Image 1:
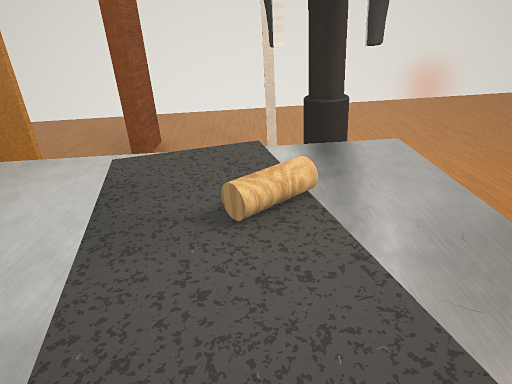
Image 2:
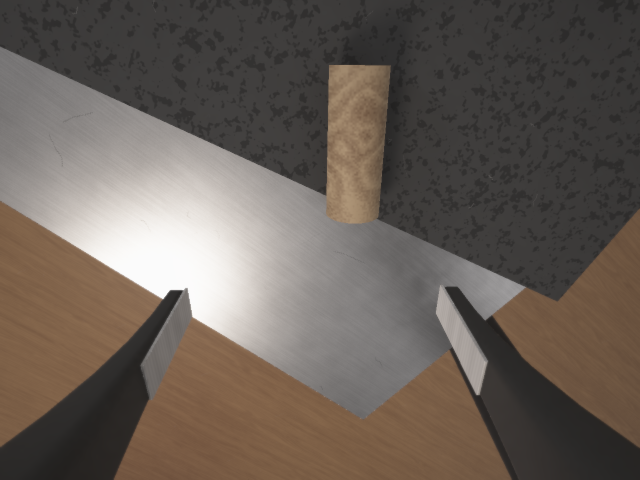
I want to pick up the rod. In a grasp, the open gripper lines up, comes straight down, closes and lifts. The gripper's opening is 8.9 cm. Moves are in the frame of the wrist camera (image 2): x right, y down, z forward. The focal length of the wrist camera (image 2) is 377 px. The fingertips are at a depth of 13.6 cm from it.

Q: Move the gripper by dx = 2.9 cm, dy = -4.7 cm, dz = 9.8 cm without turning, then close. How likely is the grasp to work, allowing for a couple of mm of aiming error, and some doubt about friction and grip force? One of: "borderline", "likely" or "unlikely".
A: borderline

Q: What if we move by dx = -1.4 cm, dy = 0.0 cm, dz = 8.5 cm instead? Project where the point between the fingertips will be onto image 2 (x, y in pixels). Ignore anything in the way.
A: (293, 276)

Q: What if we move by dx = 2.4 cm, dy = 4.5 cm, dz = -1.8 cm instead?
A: (392, 452)

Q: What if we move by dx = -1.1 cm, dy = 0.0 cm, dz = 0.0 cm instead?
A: (285, 300)
